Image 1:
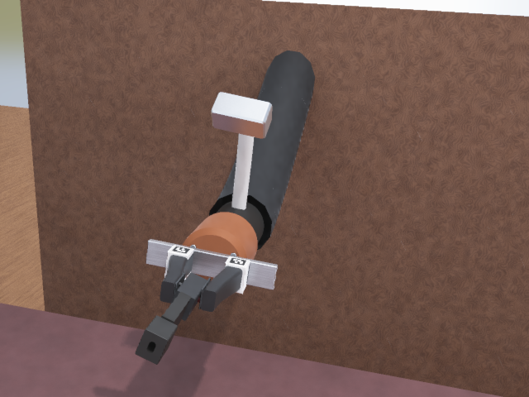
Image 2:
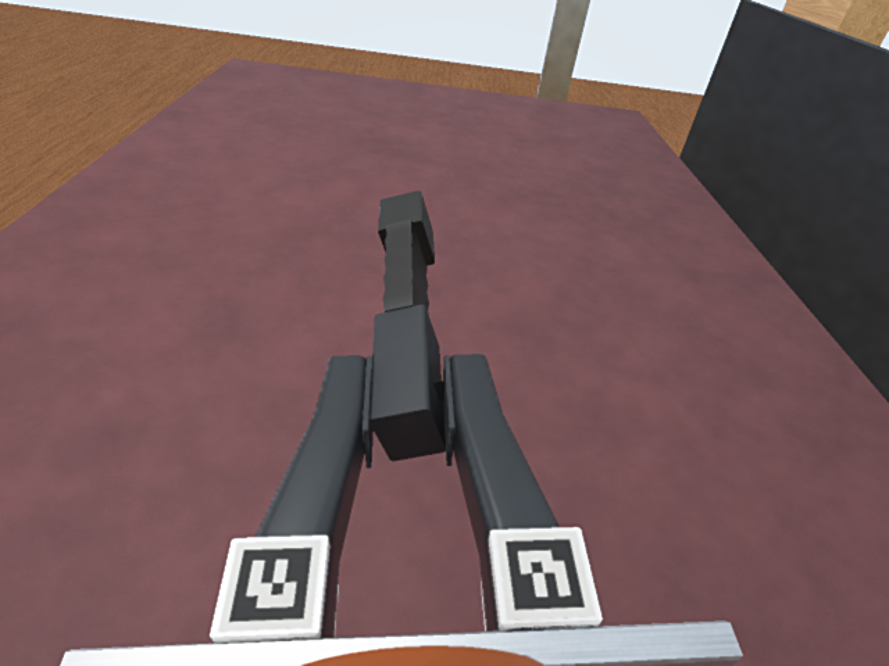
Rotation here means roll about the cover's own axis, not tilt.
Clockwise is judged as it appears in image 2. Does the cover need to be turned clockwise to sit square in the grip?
yes

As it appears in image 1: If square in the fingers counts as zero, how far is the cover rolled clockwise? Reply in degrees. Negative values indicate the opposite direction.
+15
